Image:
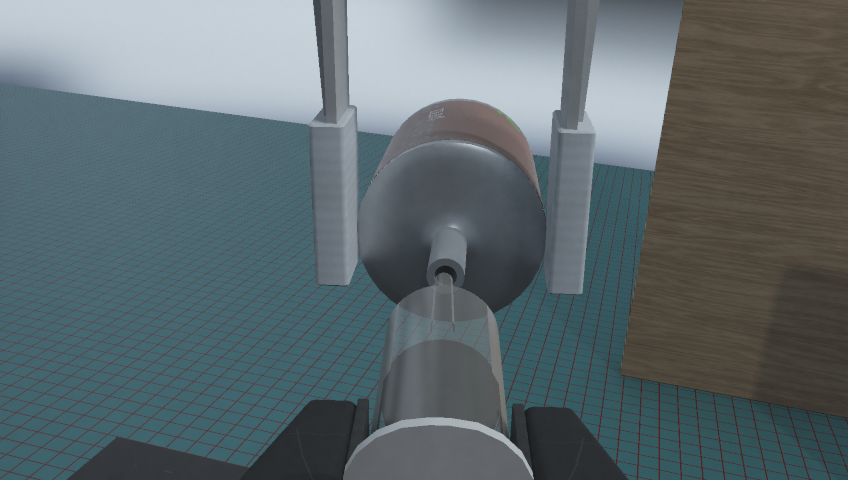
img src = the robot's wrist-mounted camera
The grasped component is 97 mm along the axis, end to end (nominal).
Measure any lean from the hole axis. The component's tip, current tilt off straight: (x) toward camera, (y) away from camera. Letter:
x
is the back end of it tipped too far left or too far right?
right
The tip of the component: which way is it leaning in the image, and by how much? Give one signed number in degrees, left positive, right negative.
3°
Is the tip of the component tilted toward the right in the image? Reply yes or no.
no
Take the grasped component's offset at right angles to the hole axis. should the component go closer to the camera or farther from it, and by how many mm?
farther from the camera, 4 mm
